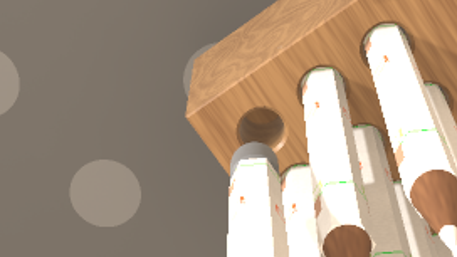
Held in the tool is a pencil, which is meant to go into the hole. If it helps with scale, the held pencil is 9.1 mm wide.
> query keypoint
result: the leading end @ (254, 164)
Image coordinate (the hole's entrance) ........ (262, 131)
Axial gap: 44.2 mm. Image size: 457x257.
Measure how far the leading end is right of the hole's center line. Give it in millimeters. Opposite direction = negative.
-1.6
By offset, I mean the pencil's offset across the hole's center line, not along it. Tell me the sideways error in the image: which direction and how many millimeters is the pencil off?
Left, 1.6 mm
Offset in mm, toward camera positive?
8.3 mm
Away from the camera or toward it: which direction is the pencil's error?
Toward the camera.
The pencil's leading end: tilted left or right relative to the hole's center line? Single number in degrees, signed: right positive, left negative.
-0.7
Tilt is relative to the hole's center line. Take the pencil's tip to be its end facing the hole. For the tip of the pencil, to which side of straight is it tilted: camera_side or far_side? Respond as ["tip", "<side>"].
["tip", "far_side"]
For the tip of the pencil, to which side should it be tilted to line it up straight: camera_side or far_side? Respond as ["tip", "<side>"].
["tip", "camera_side"]
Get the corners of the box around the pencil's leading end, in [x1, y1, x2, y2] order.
[235, 146, 272, 182]
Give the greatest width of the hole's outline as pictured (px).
45 px
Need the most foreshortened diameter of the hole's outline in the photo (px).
43 px
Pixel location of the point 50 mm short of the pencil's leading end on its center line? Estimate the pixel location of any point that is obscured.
(257, 235)
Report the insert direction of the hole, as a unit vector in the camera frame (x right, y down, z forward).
[0.12, -0.48, 0.87]
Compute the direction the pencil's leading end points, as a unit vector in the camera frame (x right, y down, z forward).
[0.11, -0.36, 0.93]
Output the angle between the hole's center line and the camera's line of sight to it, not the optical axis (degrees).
18.5°
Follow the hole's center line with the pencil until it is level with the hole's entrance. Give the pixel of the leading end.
(254, 95)
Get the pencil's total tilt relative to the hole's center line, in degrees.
7.5°
